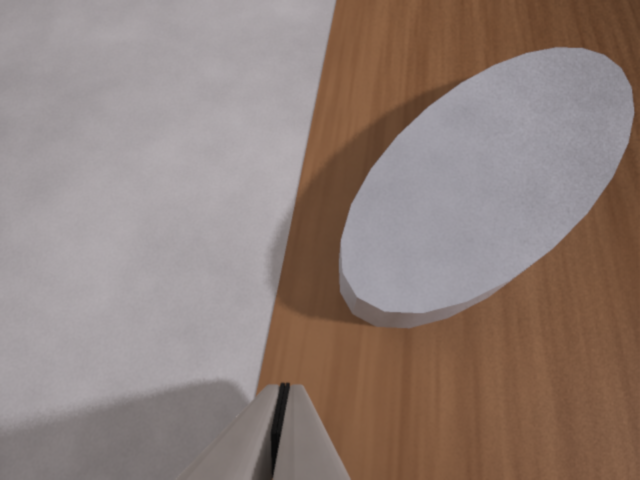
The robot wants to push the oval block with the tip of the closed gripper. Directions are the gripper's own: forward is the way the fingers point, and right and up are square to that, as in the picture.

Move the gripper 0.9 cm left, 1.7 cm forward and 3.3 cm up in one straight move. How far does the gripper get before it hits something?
All the way

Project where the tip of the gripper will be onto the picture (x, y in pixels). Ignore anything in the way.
[257, 263]

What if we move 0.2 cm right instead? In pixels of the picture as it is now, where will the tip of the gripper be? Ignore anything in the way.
[292, 401]

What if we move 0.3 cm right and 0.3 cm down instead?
[295, 412]

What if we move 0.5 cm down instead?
[286, 418]

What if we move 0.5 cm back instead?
[283, 414]
